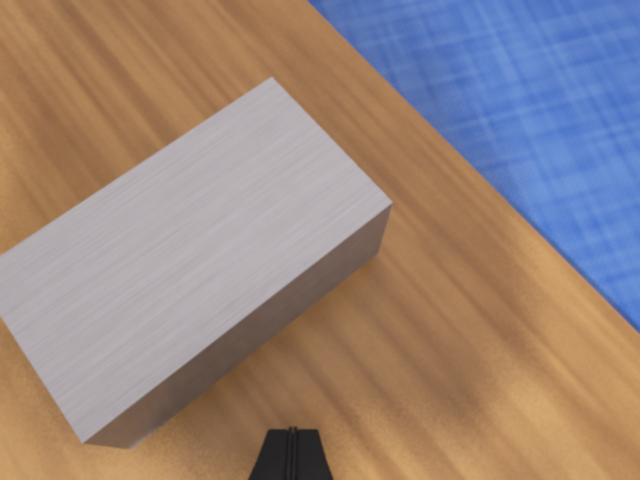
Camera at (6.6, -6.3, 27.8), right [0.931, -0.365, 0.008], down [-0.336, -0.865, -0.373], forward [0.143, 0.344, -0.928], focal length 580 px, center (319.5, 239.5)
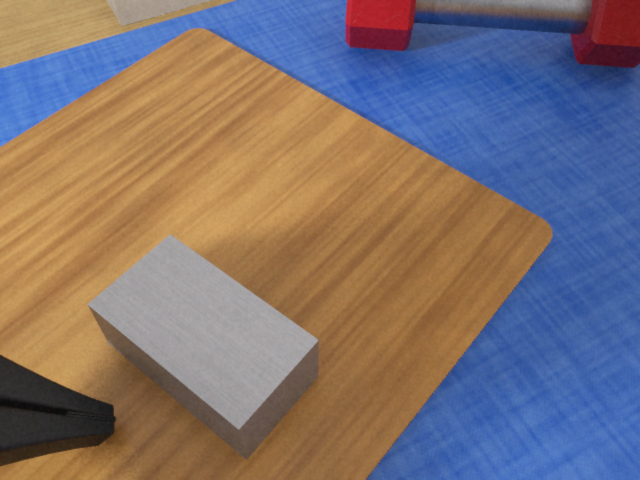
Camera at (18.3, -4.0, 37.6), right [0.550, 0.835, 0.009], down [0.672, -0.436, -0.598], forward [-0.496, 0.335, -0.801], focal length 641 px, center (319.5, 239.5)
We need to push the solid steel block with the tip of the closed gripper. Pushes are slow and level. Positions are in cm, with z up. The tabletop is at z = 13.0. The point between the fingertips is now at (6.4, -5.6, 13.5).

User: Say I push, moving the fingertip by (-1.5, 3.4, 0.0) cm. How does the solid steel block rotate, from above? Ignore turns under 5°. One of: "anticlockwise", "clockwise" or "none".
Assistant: clockwise
